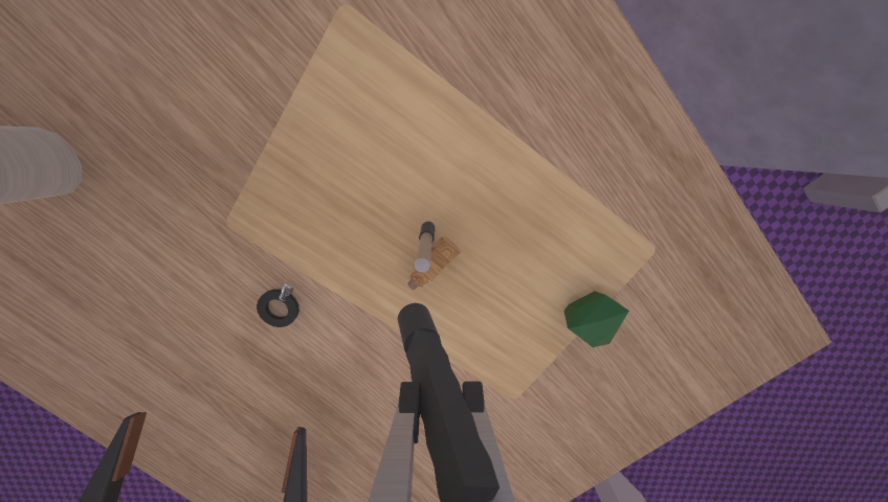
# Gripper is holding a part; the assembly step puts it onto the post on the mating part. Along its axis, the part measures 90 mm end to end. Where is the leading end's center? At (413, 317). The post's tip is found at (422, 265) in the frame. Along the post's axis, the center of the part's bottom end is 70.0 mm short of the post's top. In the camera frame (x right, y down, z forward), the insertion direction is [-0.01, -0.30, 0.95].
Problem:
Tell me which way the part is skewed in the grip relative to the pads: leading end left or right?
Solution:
left
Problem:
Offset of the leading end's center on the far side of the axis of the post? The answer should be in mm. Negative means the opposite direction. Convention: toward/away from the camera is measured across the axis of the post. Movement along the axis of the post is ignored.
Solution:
2
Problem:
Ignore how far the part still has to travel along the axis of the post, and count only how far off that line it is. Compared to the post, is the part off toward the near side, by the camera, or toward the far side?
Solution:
Toward the far side, 2 mm.
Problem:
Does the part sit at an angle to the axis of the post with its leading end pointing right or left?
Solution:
left
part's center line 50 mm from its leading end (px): (436, 389)
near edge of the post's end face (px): (423, 258)
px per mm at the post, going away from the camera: 1.4
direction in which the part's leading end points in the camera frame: [-0.24, -0.33, 0.91]
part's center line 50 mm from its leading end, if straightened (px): (402, 387)
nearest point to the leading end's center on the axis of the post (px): (414, 314)
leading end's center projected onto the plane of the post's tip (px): (421, 267)
